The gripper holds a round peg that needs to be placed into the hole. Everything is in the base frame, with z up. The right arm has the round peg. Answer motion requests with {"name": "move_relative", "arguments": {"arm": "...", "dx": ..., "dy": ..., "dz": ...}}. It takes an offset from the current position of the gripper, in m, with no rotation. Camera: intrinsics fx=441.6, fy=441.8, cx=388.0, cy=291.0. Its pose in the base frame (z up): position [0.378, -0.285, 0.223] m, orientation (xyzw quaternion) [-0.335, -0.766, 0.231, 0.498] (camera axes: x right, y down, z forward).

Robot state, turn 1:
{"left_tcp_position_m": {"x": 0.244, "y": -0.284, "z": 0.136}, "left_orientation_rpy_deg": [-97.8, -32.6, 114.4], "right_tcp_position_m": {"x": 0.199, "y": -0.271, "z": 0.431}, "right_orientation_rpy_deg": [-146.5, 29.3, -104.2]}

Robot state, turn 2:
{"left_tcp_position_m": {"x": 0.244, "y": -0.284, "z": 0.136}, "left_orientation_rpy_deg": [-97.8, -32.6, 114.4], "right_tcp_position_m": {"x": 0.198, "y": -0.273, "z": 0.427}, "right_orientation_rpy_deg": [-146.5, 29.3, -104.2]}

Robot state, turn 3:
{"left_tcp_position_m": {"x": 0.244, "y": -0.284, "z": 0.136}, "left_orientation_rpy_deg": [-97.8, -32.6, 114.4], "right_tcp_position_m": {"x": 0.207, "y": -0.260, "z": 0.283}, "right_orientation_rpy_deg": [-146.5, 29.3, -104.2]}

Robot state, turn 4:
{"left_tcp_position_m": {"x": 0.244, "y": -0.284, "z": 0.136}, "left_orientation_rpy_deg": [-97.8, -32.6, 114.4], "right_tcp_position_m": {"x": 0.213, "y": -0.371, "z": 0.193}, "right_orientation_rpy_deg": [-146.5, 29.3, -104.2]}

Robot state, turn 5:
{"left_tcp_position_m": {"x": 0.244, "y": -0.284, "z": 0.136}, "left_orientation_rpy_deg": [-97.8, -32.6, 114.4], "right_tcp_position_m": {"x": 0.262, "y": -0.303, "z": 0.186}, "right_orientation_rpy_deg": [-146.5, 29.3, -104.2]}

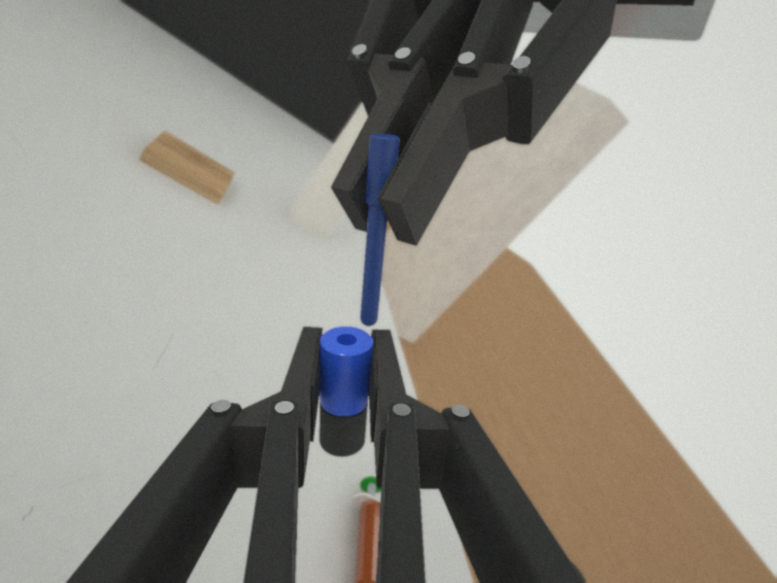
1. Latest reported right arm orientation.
[-146.5, 29.3, -104.2]
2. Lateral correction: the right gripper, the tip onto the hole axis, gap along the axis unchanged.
{"name": "move_relative", "arguments": {"arm": "right", "dx": 0.001, "dy": -0.006, "dz": -0.004}}
